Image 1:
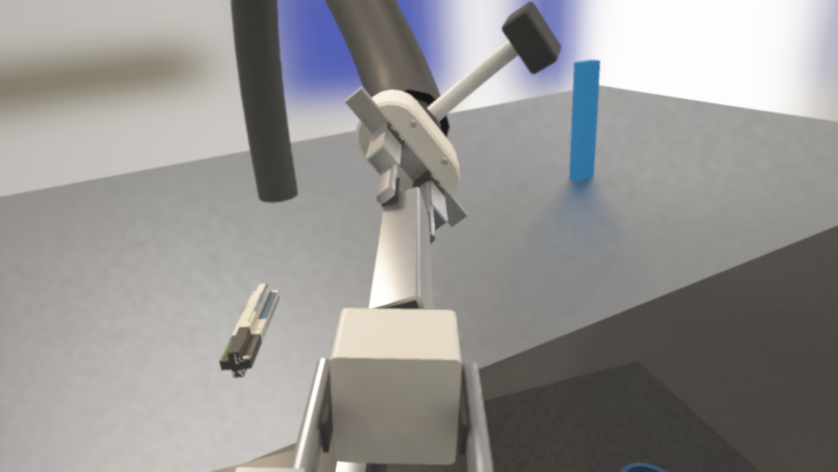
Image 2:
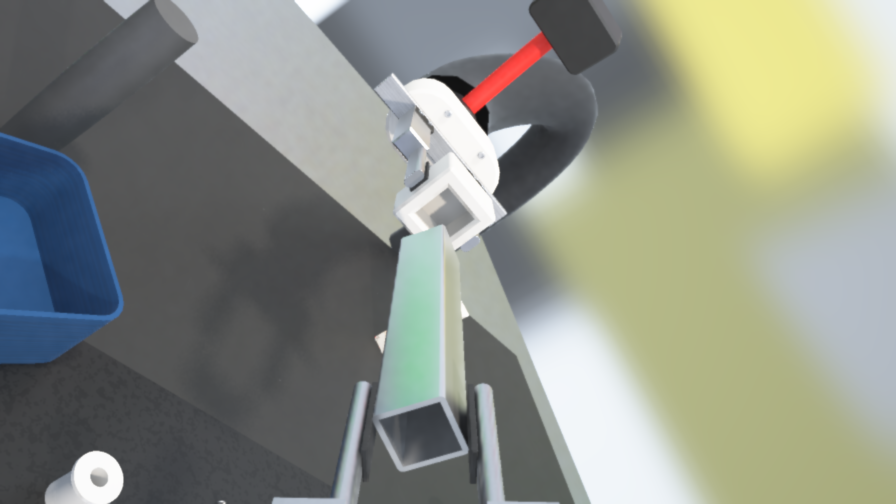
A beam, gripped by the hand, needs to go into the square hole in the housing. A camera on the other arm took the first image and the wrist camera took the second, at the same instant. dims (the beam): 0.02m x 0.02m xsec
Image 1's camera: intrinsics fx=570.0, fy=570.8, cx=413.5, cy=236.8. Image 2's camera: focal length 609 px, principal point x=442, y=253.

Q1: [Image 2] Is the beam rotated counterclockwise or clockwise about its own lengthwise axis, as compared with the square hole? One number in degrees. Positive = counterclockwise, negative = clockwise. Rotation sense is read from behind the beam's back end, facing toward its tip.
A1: -19
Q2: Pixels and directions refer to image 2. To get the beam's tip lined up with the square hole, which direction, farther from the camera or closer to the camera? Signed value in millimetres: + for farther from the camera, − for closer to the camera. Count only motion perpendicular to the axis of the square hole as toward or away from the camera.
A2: -4
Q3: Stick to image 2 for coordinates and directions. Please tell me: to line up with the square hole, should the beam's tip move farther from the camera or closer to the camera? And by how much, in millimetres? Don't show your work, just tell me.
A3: Closer, 4 mm
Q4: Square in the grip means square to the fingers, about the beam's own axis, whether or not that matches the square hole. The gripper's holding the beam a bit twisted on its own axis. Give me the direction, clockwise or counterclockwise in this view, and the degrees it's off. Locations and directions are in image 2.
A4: Counterclockwise, 22°
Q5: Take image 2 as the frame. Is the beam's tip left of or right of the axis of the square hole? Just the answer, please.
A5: Left
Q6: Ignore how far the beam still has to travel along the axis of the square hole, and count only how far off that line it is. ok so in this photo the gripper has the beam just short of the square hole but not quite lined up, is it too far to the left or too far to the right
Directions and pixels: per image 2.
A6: too far to the left
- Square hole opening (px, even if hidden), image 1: x=396, y=357
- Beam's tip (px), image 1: x=401, y=324
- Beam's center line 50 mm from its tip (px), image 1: x=404, y=261
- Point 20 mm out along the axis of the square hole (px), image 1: x=398, y=321
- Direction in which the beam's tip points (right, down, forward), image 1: [-0.01, 0.42, -0.91]
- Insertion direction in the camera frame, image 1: [-0.01, 0.42, -0.91]
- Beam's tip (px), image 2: x=430, y=251
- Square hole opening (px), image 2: x=444, y=217
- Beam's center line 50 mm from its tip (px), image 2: x=427, y=310
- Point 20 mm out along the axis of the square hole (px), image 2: x=444, y=234
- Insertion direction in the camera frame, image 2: [0.00, -0.42, 0.91]
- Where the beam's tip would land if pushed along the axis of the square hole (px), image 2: x=431, y=225
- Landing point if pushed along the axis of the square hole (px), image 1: x=398, y=376
